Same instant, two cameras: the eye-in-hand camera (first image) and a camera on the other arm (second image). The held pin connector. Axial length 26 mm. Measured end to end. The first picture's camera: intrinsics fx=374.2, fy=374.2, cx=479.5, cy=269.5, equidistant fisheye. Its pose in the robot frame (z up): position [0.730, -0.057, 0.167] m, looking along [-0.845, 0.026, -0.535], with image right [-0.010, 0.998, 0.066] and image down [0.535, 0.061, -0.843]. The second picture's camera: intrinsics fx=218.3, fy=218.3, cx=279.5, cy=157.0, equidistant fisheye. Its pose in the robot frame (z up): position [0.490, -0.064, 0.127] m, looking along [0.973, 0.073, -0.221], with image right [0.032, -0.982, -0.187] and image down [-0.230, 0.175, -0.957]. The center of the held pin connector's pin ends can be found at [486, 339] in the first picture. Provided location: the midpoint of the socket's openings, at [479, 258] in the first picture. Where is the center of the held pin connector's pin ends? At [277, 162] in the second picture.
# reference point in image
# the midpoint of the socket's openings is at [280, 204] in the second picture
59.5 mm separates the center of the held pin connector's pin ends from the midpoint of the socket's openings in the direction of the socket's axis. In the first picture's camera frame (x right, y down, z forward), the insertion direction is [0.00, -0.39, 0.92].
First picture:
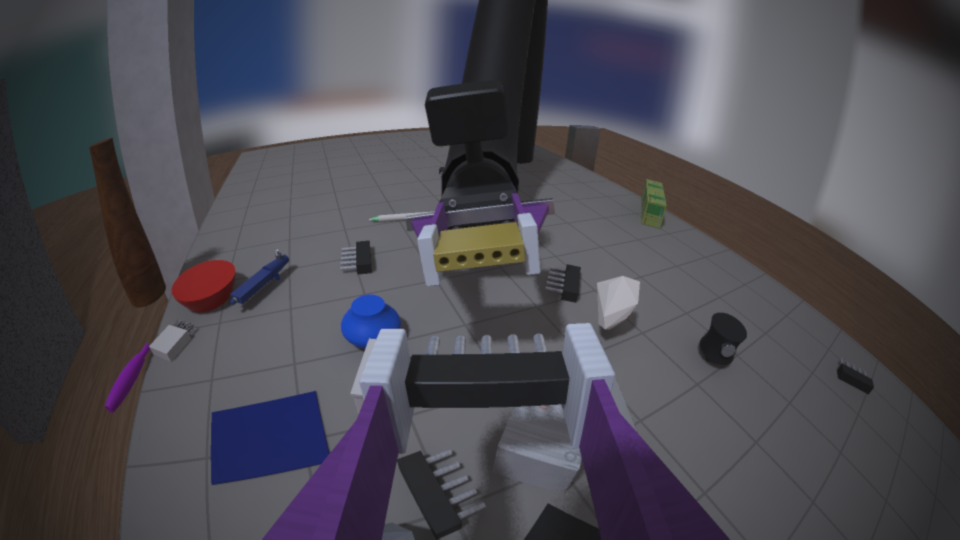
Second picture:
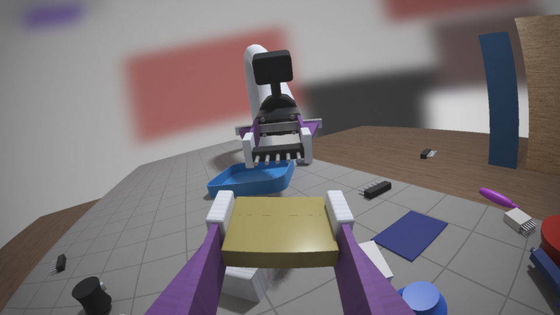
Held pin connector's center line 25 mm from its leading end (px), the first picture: [487, 393]
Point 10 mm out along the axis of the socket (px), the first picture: [479, 266]
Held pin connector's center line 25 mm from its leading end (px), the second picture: [278, 150]
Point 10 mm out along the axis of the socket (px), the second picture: [280, 193]
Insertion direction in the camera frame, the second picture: [0.00, 0.39, -0.92]
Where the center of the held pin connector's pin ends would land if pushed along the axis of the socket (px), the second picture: [276, 211]
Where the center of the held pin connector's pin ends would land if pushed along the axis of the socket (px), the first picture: [484, 266]

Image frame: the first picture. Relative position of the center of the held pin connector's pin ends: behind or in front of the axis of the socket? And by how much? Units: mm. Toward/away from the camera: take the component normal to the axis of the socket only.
Behind, 4.0 mm

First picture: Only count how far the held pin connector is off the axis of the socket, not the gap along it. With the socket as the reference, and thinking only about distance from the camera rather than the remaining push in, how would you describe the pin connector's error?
Further from the camera than the target

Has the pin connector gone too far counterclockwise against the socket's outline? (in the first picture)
No

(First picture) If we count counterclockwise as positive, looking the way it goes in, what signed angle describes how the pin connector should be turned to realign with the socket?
5°
